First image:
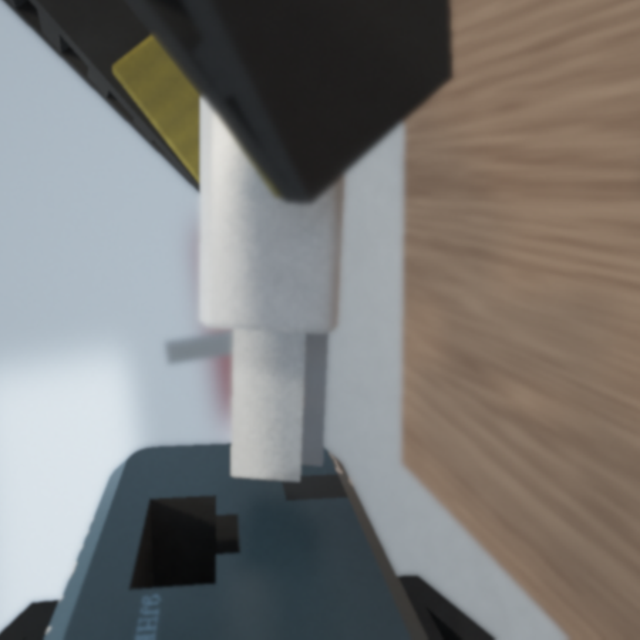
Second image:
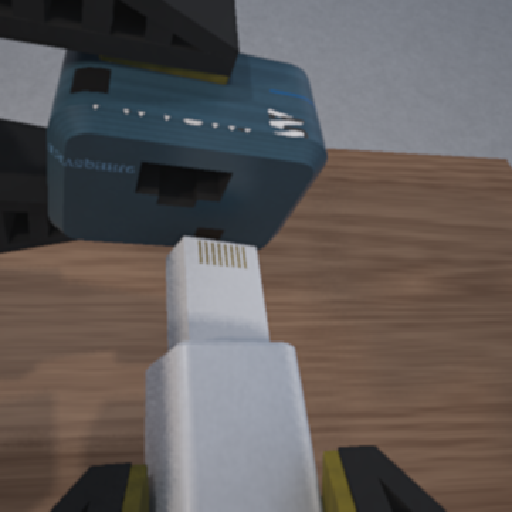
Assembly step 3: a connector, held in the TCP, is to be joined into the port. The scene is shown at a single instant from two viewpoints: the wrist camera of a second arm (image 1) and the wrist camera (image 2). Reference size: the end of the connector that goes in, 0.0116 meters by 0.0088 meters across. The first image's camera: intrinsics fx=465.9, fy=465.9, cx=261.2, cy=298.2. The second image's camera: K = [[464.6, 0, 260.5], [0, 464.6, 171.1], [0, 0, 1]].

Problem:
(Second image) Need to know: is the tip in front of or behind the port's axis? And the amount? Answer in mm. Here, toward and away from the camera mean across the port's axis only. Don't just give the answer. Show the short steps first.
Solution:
The second image: tip at (211, 250), port at (183, 183)
The first image: tip at (271, 452), port at (178, 535)
Let g be the gap along the axis, d the offset away from the second image's camera, and s the offset to the right in the second image
s ≈ 3.7 mm
In the second image it looks 10.1 mm out along the axis: 0.8 g + 0.59 d - 0.02 s = 10.1
In the first image it looks 10.0 mm across the axis (right is positive): 0.99 d - 0.13 s = 10.0
Solving: g = 4.9 mm, d = 10.6 mm
=> 10.6 mm behind

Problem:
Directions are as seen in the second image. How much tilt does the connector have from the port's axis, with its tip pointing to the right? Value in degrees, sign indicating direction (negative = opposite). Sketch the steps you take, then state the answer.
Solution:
Tip at (211, 250)
30 mm back along its center line: (232, 494)
If it were straight, that would be at (221, 495)
The difference has a component of 11.2 px to the right
At about 9.13 px/mm, that's 11.2 / 9.13 = 1.2 mm
Its tail end leans asin(1.2 / 30) = 2° that way, so its tip points to the left
=> -2

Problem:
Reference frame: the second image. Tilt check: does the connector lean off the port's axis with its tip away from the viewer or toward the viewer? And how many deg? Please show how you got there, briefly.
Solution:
If it were straight, the connector would be seen about 62° from end-on
It's seen about 64° from end-on
Its tail end leans 64 - 62 = 2° away from the viewer, so its tip points toward the viewer
=> 2 deg toward

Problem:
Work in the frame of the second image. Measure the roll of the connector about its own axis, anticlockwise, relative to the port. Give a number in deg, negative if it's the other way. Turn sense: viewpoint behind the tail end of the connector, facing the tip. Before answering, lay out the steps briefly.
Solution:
Across its tip, its midline runs from (174, 246) to (244, 255)
Matched to the port, that would run from (172, 249) to (248, 251)
So it's rolled about 12° clockwise
=> -12

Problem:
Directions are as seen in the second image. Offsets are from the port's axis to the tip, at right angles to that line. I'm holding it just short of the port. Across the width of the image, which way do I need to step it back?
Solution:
To the left.

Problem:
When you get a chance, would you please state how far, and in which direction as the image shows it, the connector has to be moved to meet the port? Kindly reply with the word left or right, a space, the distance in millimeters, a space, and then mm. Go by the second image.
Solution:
left 3.7 mm

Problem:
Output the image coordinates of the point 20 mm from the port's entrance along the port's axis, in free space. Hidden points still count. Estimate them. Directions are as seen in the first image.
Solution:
(171, 332)

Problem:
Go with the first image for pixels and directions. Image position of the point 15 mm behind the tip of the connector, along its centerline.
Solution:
(274, 314)

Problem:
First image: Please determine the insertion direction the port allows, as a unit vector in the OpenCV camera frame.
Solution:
[-0.01, 0.98, 0.20]

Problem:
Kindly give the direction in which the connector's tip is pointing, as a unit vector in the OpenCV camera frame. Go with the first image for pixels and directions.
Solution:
[-0.02, 0.99, 0.15]

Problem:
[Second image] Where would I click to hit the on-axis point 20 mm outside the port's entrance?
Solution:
(183, 329)

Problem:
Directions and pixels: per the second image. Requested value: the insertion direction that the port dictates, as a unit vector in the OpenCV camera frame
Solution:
[-0.10, -0.79, 0.61]

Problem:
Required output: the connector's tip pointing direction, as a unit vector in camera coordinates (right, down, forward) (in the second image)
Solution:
[-0.14, -0.81, 0.57]

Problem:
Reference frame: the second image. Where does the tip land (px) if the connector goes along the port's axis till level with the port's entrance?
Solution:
(209, 223)

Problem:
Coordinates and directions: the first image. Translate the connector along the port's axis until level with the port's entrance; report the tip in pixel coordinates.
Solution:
(270, 492)
